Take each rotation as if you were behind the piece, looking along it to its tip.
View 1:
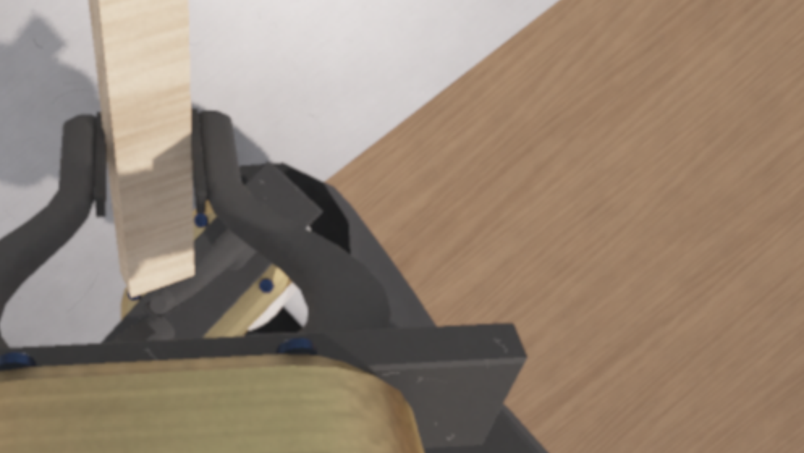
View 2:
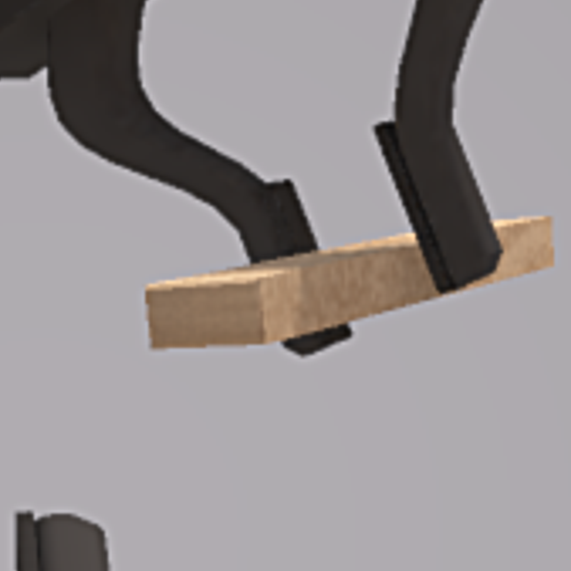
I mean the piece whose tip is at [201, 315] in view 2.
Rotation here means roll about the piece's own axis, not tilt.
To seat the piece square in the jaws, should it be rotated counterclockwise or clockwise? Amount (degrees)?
Clockwise, 19 degrees
